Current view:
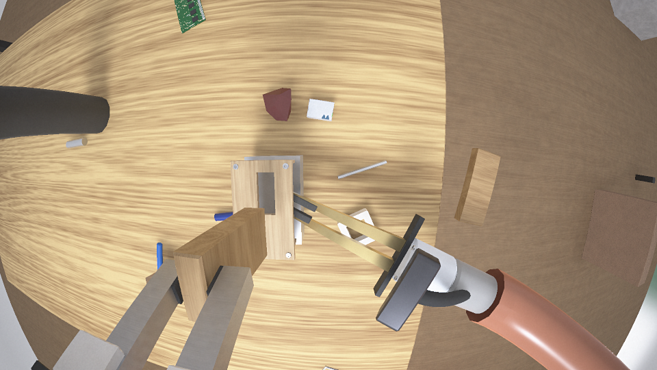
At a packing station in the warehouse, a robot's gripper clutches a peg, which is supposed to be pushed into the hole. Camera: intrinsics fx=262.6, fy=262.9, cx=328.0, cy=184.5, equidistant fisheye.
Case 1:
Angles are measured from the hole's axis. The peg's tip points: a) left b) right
b
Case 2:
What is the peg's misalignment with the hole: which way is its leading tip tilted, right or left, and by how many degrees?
Right, 4 degrees
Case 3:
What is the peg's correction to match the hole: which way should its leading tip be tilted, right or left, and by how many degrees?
Left, 4 degrees
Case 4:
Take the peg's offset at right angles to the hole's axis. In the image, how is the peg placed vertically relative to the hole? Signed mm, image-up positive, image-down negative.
-24 mm
